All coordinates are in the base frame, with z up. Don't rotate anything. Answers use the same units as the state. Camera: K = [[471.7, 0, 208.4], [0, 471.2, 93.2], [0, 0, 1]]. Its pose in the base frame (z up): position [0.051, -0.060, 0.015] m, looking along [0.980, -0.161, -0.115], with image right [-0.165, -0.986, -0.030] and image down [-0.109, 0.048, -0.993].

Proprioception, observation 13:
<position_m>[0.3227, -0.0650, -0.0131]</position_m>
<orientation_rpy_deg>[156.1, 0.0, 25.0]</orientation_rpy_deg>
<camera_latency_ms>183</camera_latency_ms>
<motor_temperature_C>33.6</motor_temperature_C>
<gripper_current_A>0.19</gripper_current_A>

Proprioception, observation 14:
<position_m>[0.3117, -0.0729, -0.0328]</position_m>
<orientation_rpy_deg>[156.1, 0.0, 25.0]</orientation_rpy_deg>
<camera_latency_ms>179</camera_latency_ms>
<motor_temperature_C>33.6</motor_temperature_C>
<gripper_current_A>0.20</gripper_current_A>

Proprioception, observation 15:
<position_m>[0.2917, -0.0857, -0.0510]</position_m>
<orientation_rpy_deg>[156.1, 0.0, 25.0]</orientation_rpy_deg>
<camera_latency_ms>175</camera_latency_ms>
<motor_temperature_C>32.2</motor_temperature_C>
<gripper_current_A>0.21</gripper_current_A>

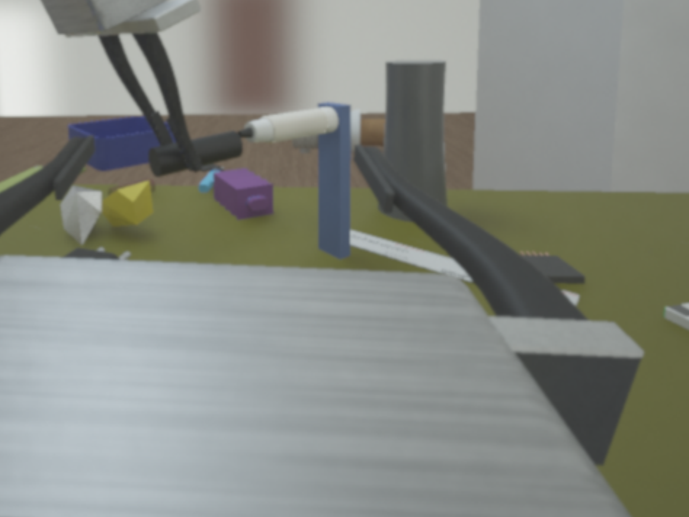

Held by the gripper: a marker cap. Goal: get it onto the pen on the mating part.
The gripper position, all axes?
[0.2917, -0.0857, -0.0510]
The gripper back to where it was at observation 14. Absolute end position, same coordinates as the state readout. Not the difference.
[0.3117, -0.0729, -0.0328]
